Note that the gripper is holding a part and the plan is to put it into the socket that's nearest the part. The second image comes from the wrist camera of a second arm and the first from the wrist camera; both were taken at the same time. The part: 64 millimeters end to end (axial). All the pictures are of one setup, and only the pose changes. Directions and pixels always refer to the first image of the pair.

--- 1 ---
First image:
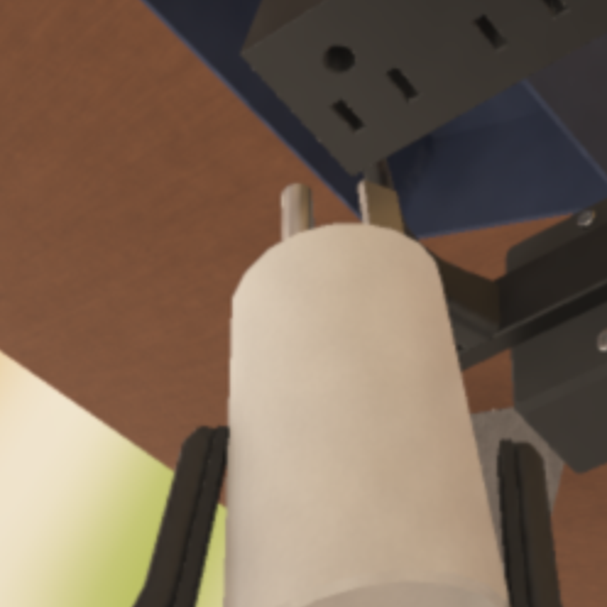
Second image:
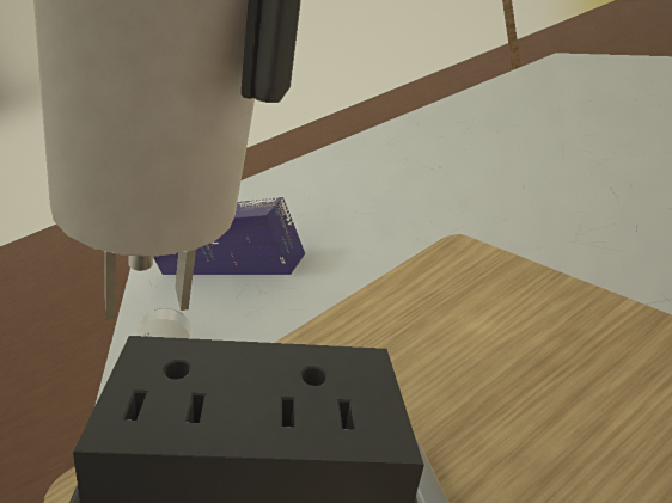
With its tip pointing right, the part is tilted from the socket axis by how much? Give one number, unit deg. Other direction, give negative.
-12
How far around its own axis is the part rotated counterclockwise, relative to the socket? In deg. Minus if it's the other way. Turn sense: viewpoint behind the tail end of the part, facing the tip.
21
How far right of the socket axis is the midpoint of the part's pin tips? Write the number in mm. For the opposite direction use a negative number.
-1
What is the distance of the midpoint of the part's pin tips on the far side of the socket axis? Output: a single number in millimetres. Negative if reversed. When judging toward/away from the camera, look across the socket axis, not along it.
5

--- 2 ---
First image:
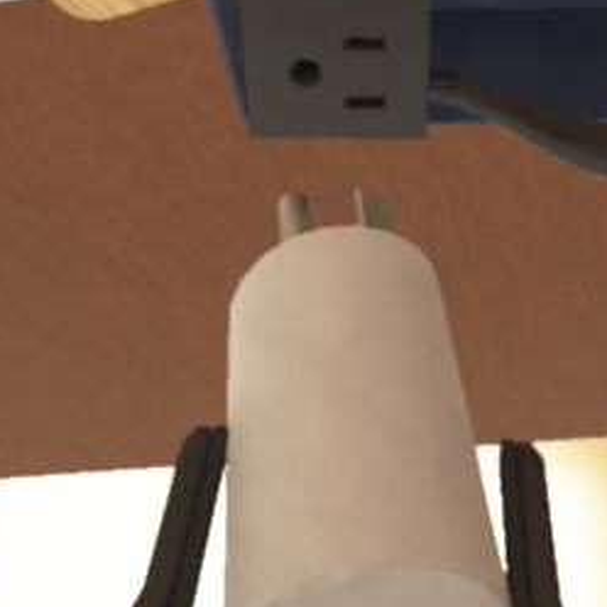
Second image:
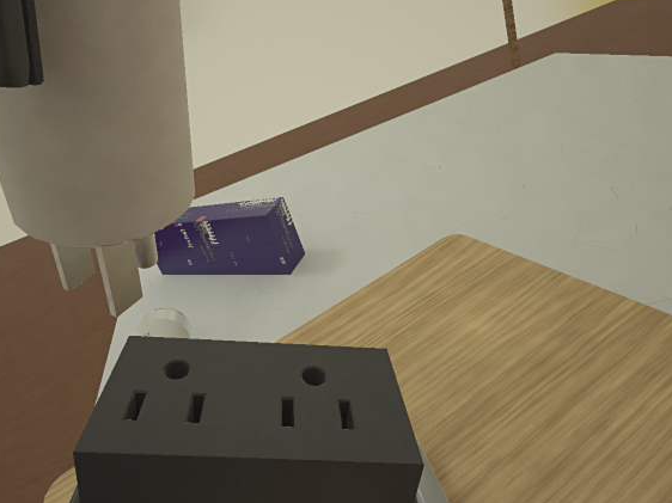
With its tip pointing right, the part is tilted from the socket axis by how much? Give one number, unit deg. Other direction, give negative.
-10
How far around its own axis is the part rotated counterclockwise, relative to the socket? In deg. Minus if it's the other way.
-30
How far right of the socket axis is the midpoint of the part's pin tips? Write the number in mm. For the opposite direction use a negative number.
2
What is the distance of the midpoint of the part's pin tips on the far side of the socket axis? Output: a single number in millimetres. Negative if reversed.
8
